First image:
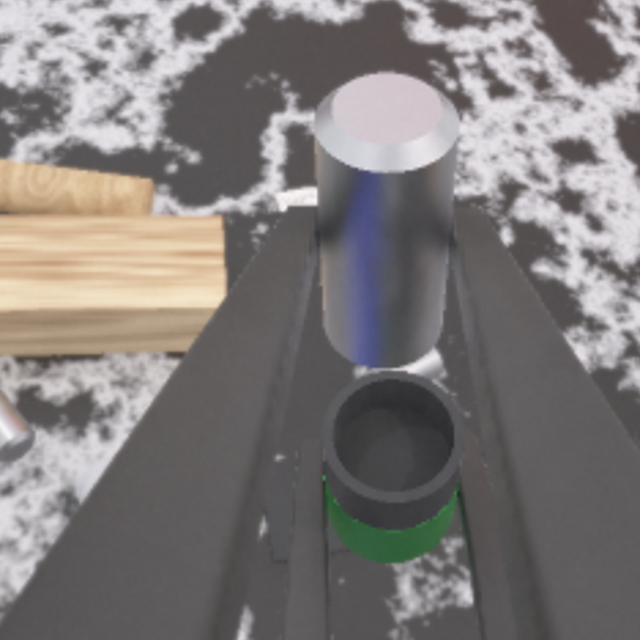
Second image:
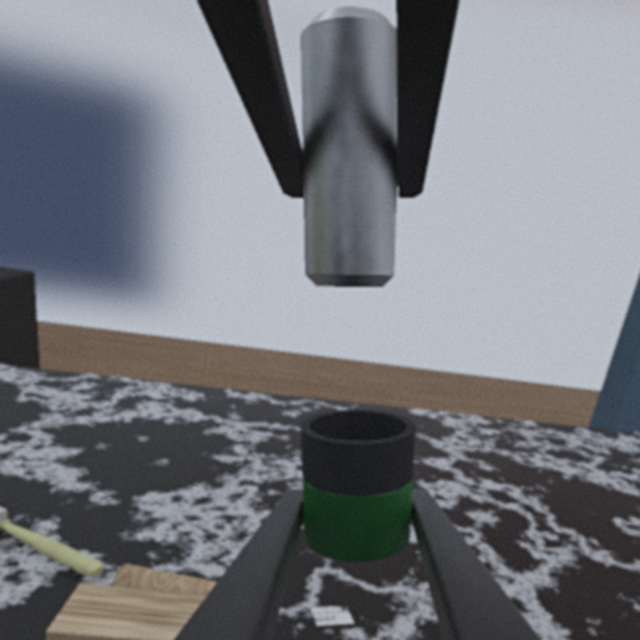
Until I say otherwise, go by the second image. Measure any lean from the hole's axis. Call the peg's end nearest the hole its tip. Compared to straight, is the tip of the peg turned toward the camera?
Yes
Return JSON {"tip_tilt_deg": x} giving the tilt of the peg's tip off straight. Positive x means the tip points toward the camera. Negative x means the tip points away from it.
{"tip_tilt_deg": 4}
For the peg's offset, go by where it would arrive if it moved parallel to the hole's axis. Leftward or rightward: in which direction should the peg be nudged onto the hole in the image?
Rightward
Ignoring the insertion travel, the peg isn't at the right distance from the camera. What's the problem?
It's too far from the camera.
